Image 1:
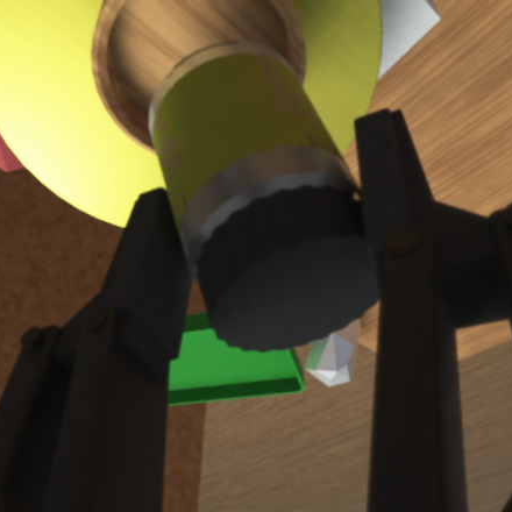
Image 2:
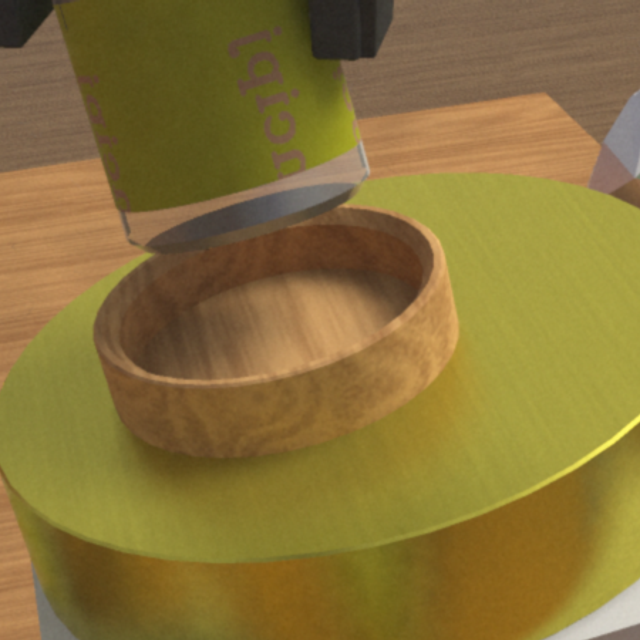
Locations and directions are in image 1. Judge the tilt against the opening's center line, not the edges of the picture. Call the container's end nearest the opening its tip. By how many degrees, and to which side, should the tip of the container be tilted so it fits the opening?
12° to the right
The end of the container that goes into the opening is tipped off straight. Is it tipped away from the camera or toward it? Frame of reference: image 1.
toward
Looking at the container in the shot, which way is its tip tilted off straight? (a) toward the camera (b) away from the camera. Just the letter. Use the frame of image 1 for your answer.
a
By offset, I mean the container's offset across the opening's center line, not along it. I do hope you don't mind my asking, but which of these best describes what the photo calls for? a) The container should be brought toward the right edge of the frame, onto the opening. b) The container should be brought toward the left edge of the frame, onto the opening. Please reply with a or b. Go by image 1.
b
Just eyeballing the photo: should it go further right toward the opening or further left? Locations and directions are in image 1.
It should go further left.
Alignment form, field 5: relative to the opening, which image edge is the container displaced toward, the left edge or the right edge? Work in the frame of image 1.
Right edge
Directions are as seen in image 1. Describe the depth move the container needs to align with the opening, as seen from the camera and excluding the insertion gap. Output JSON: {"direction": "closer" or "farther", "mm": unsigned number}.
{"direction": "closer", "mm": 6.1}
